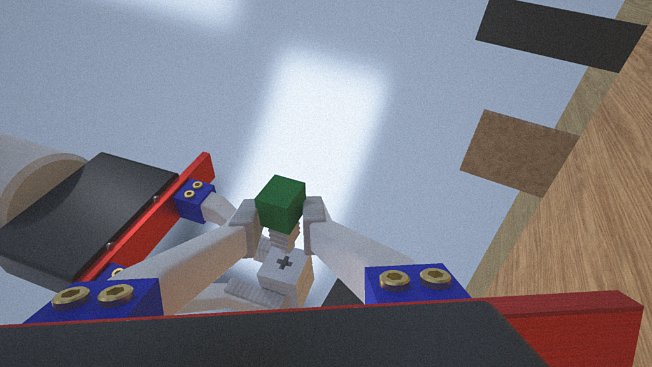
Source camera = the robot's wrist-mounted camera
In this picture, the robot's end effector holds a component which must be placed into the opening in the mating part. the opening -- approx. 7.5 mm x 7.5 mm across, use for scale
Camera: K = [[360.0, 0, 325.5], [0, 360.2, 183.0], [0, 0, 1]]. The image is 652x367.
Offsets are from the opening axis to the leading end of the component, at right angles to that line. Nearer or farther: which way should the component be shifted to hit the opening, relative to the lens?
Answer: Farther
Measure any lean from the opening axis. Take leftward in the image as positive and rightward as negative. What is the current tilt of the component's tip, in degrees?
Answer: 3°
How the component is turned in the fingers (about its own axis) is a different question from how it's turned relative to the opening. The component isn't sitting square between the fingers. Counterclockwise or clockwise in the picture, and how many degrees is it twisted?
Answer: Clockwise, 26°
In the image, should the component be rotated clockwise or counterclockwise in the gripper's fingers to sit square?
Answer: counterclockwise
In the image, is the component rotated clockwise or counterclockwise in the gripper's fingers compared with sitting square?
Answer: clockwise
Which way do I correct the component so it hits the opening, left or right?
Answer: left
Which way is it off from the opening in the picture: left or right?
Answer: Right
